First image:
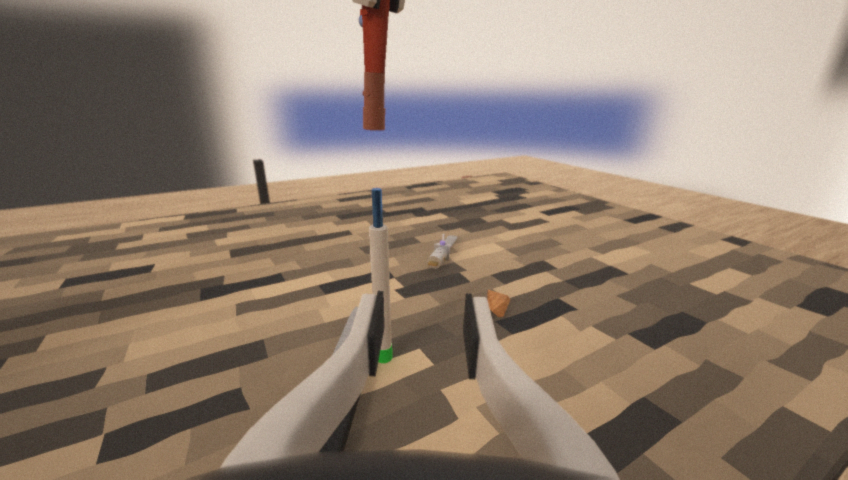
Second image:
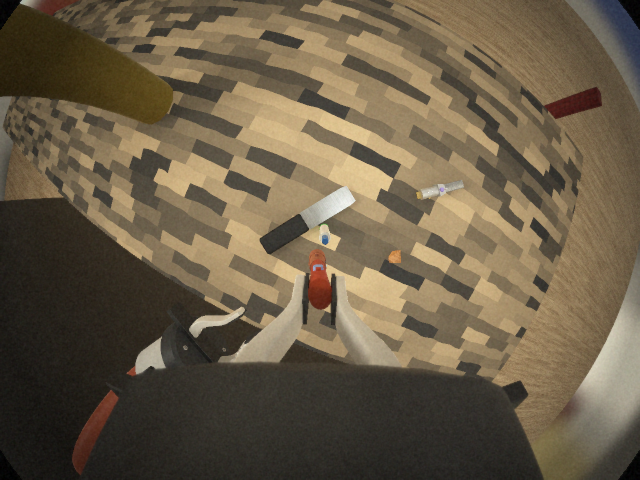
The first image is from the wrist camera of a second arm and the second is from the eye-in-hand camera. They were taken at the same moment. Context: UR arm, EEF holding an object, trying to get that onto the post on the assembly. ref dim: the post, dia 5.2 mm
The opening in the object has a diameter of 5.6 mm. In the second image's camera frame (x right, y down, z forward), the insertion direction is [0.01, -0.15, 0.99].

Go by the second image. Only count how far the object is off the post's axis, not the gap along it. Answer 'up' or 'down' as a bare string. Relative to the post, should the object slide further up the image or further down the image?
up
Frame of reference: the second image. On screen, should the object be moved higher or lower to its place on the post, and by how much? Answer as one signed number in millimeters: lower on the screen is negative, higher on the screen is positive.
+5.1 mm
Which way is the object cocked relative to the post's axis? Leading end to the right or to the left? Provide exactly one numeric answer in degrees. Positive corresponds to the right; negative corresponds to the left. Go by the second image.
-2
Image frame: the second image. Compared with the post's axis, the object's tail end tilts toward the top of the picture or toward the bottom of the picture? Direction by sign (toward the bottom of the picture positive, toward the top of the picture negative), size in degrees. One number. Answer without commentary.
+2
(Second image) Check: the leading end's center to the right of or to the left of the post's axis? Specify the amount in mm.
left, 5.4 mm
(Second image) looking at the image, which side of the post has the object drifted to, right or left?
left
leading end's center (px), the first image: [373, 129]
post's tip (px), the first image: [376, 188]
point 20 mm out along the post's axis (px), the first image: [374, 148]
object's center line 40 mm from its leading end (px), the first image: [375, 29]
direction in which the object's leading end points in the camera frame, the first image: [-0.06, 0.93, 0.37]
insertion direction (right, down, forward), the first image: [0.00, 0.92, 0.38]
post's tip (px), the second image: [325, 241]
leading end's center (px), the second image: [317, 256]
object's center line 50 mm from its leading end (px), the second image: [319, 286]
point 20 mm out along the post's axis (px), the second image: [325, 246]
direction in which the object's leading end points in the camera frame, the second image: [-0.03, -0.19, 0.98]
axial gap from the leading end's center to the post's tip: 29.5 mm
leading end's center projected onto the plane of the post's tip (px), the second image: [317, 248]
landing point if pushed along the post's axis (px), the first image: [376, 192]
